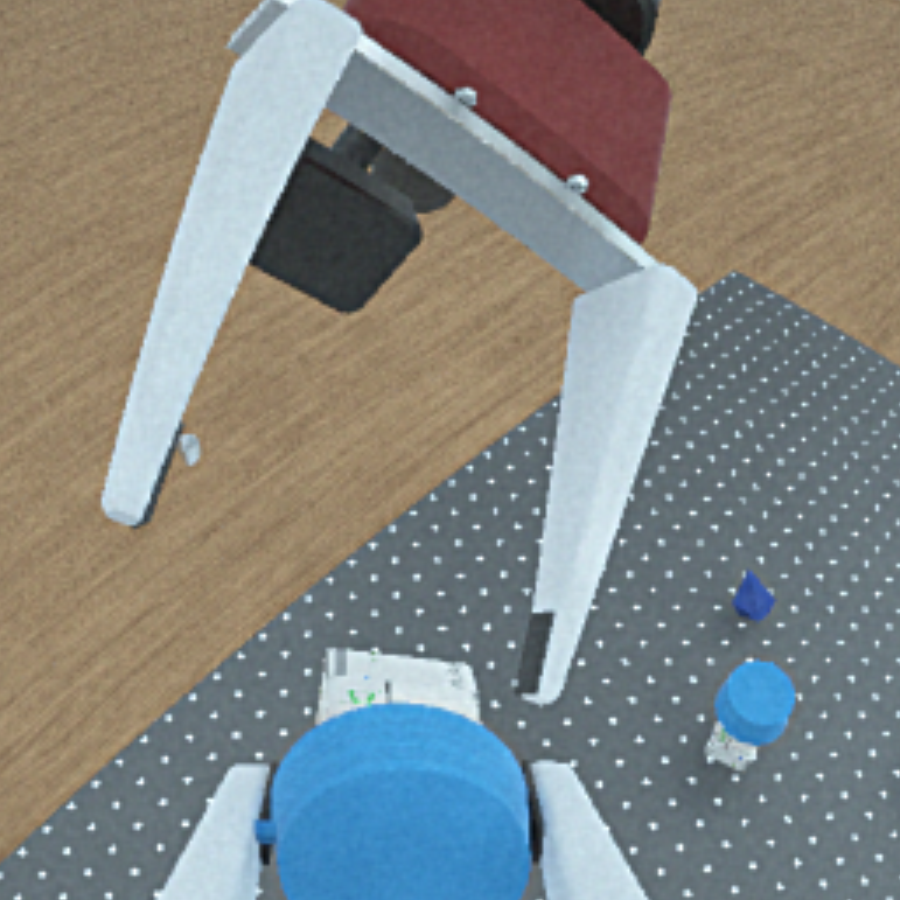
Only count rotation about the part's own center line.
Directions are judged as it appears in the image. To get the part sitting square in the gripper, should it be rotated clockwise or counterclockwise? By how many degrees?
Counterclockwise, 9°
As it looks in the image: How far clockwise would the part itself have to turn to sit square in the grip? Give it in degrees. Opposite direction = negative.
-9
